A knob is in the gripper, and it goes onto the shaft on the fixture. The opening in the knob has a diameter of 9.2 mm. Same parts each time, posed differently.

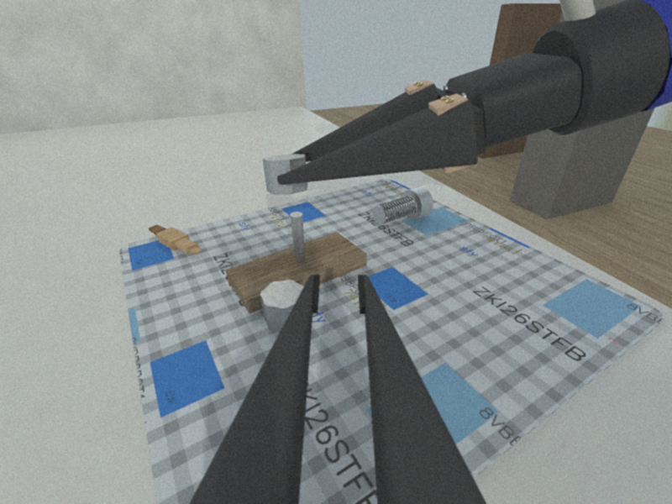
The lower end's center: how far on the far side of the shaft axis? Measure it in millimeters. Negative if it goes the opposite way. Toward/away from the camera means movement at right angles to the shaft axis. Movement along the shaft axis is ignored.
-2

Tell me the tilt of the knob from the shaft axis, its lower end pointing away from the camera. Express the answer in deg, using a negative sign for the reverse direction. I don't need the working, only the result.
-10

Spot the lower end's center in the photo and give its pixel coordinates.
(287, 189)

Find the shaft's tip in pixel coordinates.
(296, 214)

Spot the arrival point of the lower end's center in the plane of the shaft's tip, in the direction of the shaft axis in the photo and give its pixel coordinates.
(290, 216)

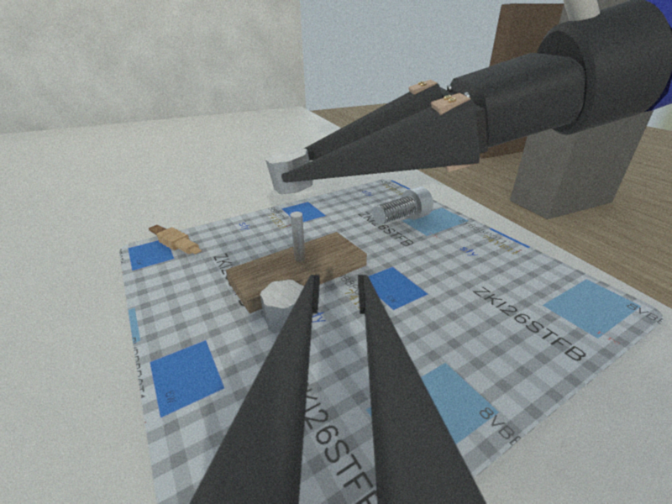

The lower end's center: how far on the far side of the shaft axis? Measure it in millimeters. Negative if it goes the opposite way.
3

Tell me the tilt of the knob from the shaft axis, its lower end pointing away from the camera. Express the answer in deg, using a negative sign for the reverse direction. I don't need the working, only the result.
-2

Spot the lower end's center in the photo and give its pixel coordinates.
(294, 185)

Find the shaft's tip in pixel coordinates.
(296, 214)

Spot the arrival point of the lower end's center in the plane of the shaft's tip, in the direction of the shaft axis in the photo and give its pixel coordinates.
(296, 212)

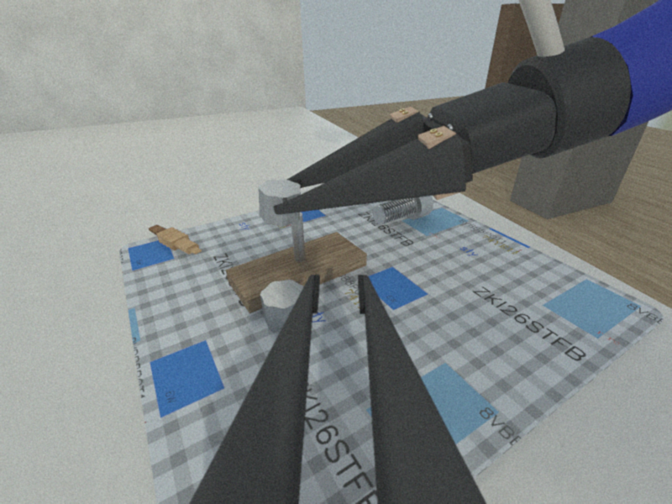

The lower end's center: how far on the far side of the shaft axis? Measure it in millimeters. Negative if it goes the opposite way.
-4

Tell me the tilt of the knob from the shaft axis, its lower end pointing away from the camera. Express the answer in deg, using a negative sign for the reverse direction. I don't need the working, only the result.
3

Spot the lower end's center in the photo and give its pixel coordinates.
(280, 216)

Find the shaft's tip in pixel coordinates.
(296, 214)

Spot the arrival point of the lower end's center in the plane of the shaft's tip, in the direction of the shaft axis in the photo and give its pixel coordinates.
(280, 218)

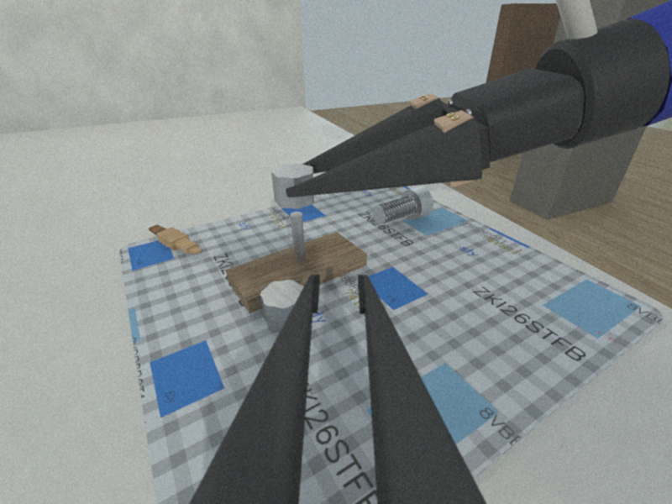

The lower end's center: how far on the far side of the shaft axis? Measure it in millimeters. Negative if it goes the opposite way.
0

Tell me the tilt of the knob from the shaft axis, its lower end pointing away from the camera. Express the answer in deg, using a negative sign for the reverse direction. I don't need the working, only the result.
0

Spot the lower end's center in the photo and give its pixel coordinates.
(295, 200)

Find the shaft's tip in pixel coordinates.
(296, 214)

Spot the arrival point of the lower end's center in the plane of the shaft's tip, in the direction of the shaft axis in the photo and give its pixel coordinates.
(296, 214)

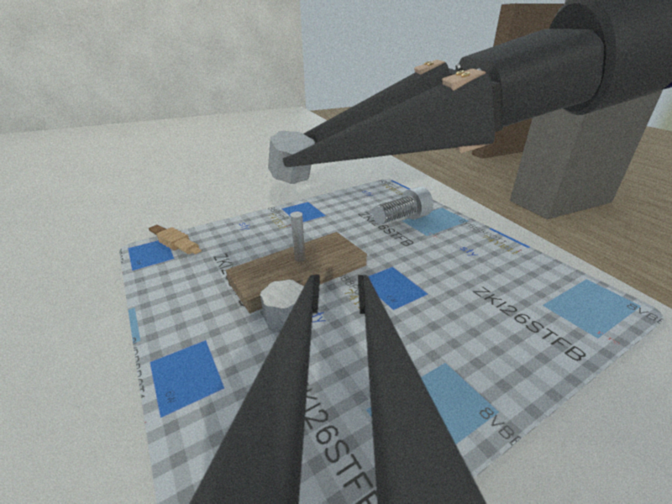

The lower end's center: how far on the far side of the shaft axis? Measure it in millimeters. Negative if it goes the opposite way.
1

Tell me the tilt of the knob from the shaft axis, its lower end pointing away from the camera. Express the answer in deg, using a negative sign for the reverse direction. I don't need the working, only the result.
16

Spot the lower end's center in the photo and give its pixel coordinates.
(289, 171)

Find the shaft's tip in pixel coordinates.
(296, 214)

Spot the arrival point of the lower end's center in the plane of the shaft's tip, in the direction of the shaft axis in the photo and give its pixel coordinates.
(293, 214)

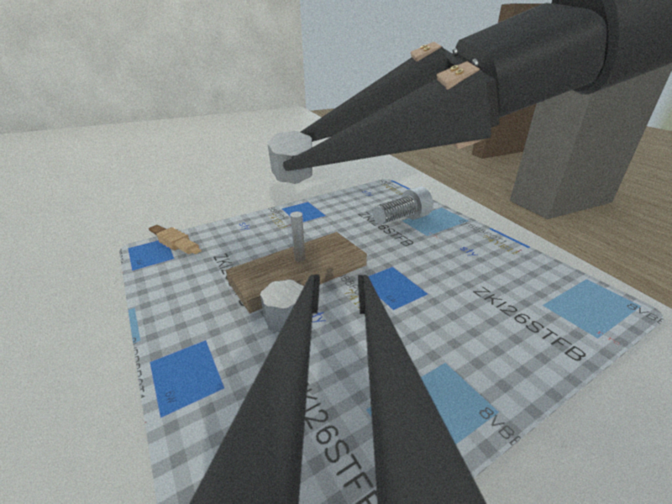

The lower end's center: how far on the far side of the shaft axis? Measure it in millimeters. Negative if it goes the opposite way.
4

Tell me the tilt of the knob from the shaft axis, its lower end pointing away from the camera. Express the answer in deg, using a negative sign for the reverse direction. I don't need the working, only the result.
17

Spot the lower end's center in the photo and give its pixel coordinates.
(292, 170)

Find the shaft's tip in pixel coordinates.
(296, 214)

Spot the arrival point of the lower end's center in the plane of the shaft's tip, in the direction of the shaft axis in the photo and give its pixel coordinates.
(296, 212)

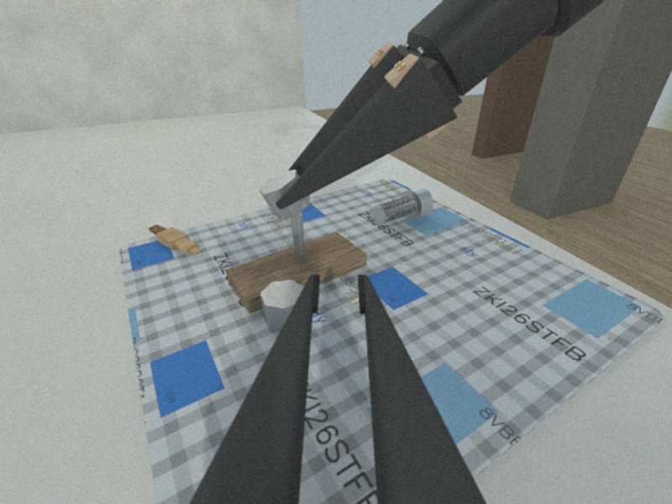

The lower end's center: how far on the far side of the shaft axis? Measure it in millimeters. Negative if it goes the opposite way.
-2

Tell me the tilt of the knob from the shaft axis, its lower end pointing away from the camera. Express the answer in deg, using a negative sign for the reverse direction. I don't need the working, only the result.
1

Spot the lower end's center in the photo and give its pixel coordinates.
(293, 207)

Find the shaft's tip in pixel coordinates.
(296, 214)

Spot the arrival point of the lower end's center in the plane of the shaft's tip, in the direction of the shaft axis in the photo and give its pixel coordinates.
(293, 215)

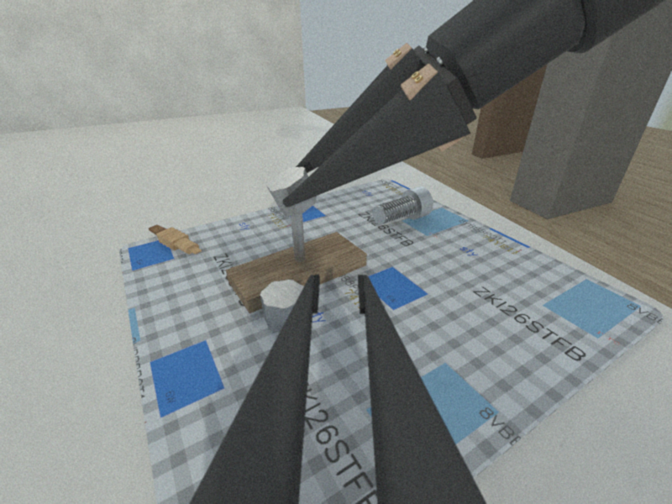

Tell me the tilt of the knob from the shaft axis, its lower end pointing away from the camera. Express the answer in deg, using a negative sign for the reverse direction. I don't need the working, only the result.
4

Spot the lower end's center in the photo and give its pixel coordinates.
(299, 204)

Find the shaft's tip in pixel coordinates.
(296, 214)

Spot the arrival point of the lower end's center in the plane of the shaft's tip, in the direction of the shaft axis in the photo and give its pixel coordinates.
(300, 214)
